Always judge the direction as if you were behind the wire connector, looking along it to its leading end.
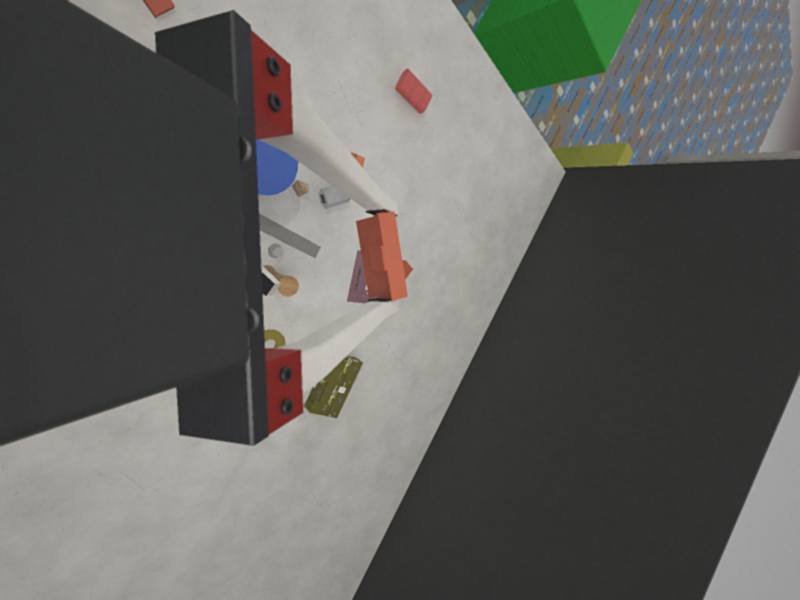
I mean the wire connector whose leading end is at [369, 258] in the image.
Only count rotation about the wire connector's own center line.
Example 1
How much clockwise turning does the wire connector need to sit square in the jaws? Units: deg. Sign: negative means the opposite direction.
9
